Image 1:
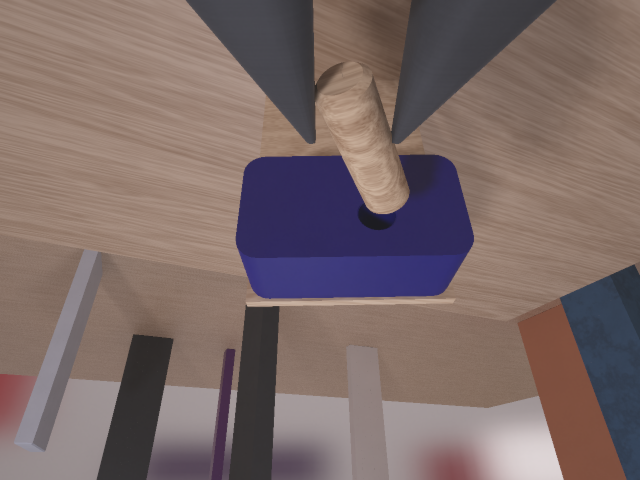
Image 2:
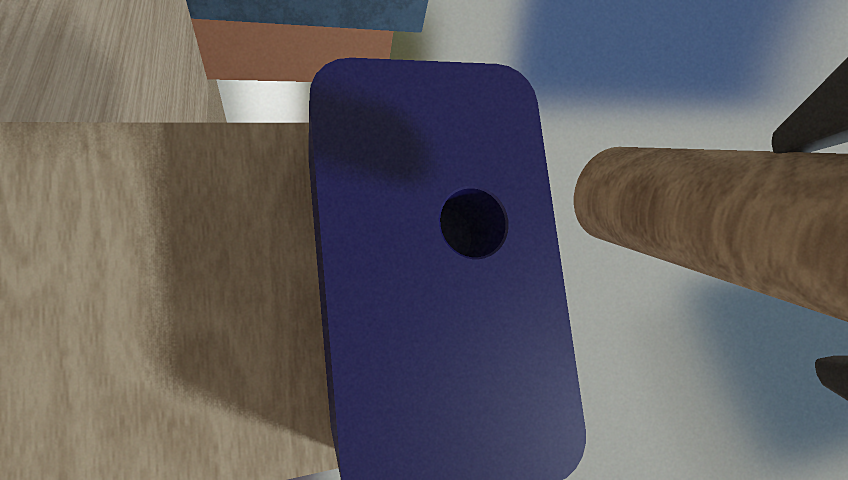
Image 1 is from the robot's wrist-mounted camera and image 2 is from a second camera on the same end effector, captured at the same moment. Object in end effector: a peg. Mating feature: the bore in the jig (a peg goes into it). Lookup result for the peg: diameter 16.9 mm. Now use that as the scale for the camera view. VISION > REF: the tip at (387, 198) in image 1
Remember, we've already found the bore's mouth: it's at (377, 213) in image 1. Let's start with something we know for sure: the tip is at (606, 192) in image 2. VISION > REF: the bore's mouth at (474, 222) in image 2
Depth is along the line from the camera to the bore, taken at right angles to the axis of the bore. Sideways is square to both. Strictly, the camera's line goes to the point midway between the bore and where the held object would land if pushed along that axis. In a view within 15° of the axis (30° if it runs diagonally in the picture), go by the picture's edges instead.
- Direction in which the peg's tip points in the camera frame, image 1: [0.36, 0.50, 0.79]
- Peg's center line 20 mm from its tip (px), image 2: (702, 210)
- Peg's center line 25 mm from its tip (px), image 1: (369, 153)
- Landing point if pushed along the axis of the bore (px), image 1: (378, 240)
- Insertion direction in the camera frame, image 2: [-0.26, 0.14, 0.95]
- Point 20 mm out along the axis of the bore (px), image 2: (512, 204)
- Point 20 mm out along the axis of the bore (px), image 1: (382, 185)
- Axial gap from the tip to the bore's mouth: 29.5 mm
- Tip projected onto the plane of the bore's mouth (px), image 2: (527, 221)
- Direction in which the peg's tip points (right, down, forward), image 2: [-0.29, -0.23, 0.93]
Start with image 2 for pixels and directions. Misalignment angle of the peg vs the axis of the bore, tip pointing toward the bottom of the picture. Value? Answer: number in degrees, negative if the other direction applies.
-20
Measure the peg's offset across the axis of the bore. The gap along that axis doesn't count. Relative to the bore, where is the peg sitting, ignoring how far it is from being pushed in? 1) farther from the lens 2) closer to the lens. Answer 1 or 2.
1
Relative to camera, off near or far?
Far
